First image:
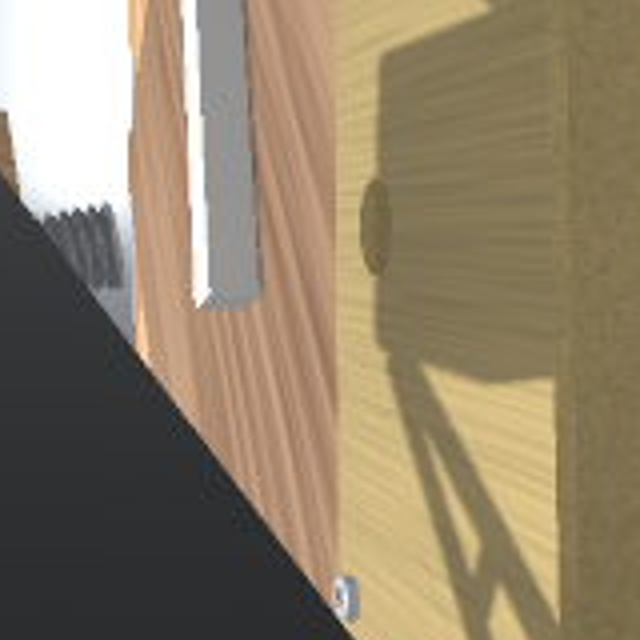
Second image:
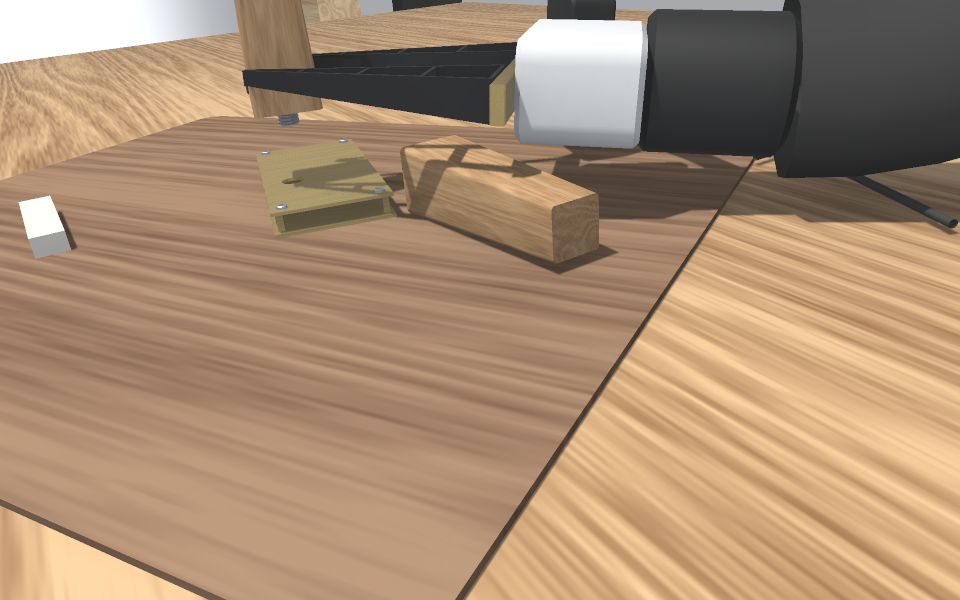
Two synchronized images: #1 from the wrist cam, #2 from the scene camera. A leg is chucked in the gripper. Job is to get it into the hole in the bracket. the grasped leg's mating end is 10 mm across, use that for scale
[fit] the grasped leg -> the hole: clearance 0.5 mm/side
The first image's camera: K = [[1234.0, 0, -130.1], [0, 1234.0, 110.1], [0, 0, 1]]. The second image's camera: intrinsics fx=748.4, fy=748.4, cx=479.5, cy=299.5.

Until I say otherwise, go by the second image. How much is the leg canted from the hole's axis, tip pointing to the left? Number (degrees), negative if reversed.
0

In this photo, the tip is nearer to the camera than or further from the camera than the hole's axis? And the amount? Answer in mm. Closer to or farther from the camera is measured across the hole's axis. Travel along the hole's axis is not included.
2.7 mm nearer

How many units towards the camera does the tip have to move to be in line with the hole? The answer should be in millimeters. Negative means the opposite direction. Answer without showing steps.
-2.7

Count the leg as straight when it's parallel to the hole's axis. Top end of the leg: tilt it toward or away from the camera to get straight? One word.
away

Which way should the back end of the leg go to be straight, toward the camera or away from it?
Away from the camera, by 10°.
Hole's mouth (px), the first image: (375, 227)
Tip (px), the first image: (115, 245)
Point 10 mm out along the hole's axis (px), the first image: (283, 224)
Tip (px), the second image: (289, 123)
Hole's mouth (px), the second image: (292, 180)
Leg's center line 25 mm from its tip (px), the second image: (279, 71)
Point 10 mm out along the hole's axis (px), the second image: (289, 161)
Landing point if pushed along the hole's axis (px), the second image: (300, 180)
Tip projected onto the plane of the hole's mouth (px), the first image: (386, 253)

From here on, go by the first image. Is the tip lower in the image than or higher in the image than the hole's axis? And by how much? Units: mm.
2.8 mm lower

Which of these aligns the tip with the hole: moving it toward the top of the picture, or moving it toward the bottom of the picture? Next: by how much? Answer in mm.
2.8 mm up

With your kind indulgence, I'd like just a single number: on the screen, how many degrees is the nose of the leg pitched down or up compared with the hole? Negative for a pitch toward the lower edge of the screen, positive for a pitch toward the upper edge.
+10°

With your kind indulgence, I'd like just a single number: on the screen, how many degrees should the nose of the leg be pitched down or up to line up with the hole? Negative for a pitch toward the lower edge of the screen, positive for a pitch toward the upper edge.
-10°
